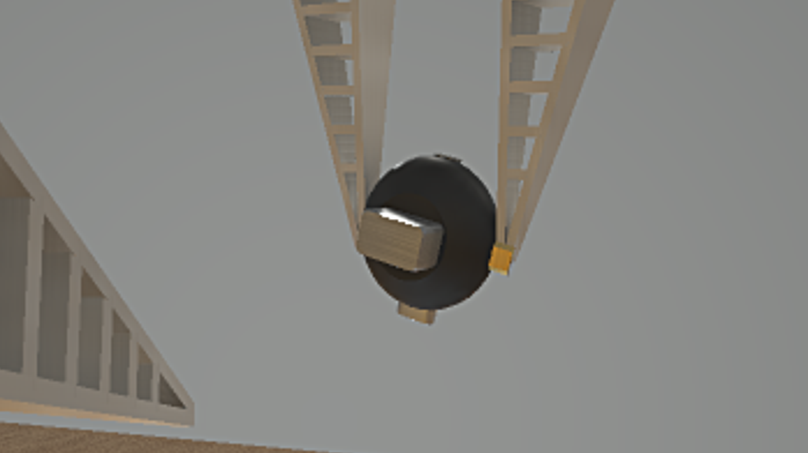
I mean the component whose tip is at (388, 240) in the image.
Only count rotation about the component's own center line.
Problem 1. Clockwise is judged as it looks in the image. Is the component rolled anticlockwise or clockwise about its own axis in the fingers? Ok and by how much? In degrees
clockwise, 11°
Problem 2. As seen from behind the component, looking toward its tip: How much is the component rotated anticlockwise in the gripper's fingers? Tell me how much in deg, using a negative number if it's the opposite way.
11
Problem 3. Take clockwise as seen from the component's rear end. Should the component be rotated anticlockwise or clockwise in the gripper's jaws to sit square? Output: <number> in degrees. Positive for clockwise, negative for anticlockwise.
11
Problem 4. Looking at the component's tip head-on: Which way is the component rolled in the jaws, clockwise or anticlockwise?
clockwise
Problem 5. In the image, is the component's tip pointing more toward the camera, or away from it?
toward
